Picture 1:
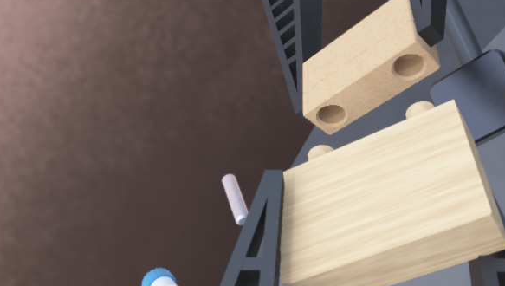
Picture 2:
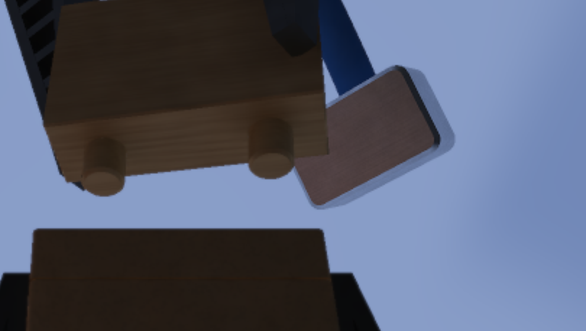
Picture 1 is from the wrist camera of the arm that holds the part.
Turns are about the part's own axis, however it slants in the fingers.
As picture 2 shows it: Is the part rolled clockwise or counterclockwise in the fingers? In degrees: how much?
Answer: 28 deg clockwise

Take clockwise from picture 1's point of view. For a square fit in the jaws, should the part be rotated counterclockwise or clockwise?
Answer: Clockwise

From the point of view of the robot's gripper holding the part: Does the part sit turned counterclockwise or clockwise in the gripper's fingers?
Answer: Counterclockwise
